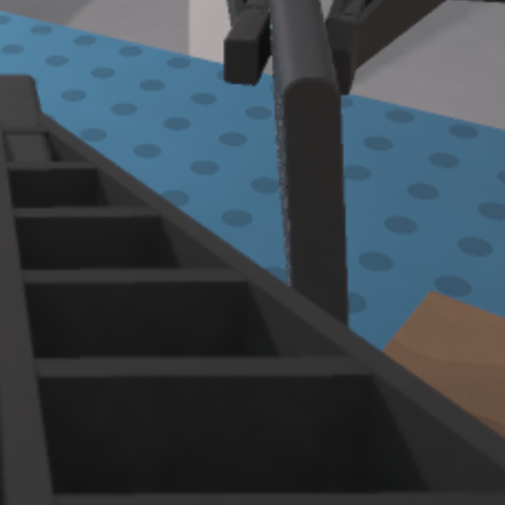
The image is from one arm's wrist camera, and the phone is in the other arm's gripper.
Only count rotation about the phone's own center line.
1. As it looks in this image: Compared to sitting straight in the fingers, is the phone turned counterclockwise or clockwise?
counterclockwise
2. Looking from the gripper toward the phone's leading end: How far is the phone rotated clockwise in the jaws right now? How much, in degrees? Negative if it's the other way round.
3.4
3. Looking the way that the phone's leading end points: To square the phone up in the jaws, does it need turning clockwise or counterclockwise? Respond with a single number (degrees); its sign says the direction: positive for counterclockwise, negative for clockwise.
3.4
